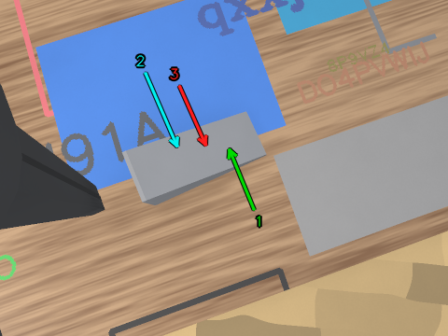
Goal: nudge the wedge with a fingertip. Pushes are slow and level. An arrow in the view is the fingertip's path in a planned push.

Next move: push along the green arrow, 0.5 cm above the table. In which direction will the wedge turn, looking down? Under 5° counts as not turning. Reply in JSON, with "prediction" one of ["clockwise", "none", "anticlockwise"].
{"prediction": "anticlockwise"}
